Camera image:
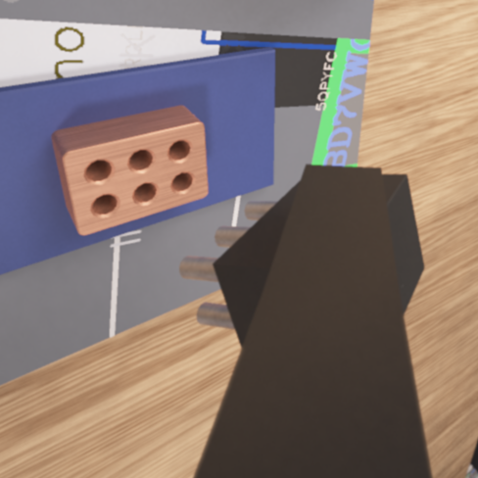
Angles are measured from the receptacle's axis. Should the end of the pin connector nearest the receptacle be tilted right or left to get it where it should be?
right

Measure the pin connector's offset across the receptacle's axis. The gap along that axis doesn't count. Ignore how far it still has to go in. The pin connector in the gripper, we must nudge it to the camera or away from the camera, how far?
Away from the camera, 4.3 mm.

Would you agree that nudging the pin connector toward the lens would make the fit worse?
Yes

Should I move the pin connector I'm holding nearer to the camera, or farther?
I should move it farther.

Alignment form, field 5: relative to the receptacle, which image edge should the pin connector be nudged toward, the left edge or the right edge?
Left edge

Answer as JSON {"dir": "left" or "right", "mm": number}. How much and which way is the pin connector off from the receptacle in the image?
{"dir": "right", "mm": 4.9}

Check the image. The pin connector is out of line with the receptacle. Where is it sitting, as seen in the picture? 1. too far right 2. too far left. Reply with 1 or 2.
1

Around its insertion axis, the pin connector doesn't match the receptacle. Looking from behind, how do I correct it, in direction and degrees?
Clockwise by 3°

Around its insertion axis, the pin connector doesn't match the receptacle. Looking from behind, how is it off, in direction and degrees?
Counter-clockwise by 3°

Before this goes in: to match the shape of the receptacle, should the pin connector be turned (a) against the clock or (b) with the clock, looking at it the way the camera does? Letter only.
b

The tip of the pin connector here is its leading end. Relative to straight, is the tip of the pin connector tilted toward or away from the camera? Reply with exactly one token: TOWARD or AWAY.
AWAY

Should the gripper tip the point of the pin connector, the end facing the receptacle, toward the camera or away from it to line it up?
Toward the camera

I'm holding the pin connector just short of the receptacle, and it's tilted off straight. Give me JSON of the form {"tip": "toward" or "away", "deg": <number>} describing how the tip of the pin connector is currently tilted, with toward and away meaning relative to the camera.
{"tip": "away", "deg": 7}
